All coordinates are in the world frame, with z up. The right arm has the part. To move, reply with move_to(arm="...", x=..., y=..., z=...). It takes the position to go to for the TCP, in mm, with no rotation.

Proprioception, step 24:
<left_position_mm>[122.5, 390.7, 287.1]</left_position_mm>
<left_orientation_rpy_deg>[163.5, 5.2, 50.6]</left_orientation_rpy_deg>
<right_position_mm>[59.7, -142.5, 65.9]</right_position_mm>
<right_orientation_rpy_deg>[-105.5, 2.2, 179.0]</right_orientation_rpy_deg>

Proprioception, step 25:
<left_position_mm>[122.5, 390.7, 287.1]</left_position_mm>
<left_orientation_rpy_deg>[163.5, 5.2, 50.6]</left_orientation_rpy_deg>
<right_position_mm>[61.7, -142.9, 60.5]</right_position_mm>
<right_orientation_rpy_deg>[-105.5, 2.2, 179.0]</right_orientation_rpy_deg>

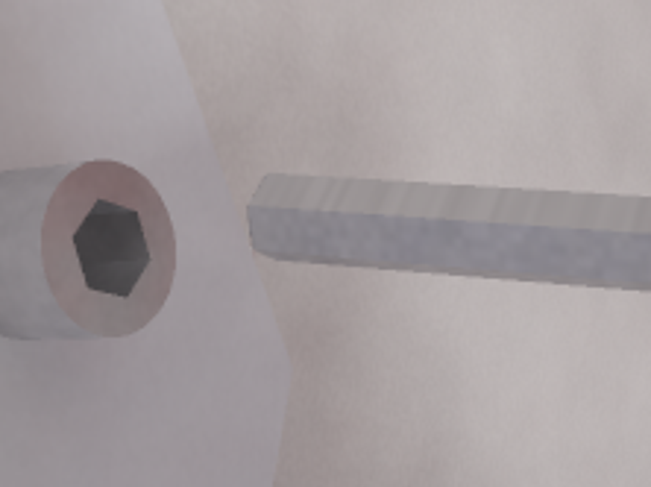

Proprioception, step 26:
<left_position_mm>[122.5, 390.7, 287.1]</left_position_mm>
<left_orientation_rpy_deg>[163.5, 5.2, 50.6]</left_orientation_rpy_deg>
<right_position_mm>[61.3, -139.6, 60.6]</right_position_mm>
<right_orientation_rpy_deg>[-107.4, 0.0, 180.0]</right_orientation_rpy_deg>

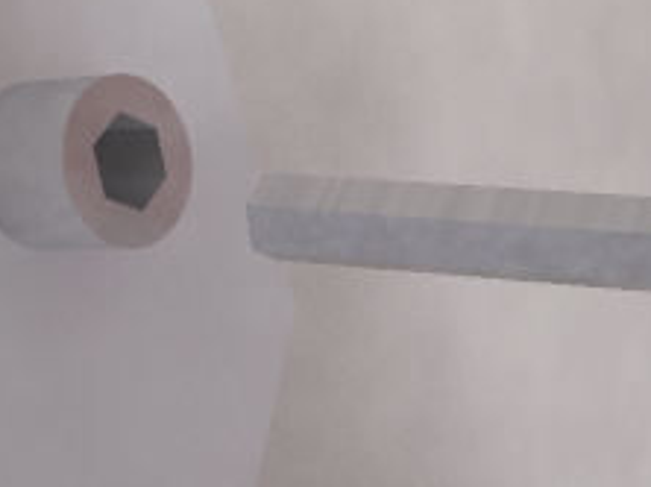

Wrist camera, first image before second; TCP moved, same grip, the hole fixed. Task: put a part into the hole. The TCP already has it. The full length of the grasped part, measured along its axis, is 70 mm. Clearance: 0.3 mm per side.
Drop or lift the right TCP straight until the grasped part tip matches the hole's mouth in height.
move_to(arm="right", x=61.3, y=-139.6, z=52.7)
